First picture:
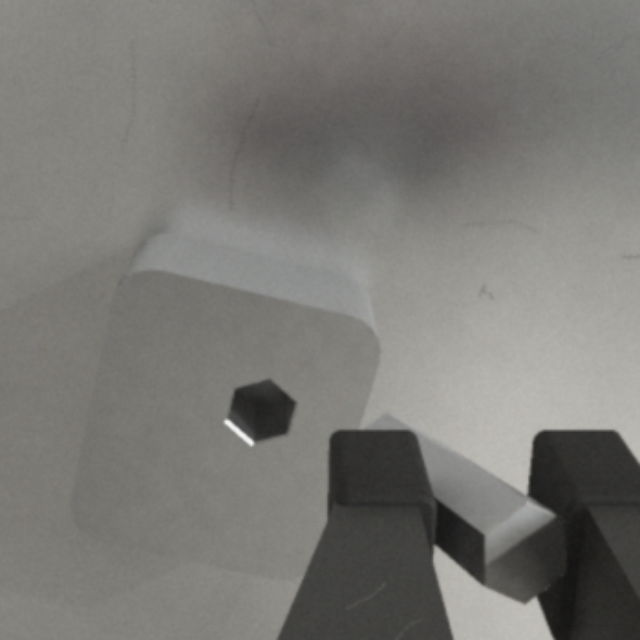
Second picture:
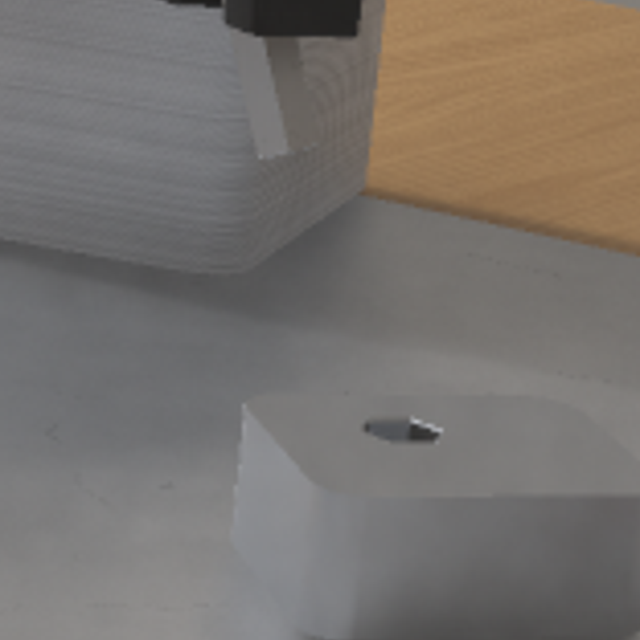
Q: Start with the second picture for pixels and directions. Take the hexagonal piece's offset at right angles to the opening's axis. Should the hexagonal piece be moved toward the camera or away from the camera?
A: toward the camera

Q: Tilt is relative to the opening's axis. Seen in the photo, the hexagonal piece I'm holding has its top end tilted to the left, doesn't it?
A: Yes

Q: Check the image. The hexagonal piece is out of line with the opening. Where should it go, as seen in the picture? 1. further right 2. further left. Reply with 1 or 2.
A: 1

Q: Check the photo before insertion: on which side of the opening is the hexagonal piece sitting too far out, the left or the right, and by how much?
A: The left, 22.4 mm

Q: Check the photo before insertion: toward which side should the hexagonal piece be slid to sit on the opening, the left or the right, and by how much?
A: The right, 22.4 mm

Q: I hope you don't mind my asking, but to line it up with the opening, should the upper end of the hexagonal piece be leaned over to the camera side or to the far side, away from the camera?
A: Camera side

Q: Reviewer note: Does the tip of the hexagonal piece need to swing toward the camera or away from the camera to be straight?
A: The tip needs to swing 8° away from the camera.

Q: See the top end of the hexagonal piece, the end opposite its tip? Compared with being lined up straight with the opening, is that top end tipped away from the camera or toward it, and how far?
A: Away from the camera, 8 degrees.
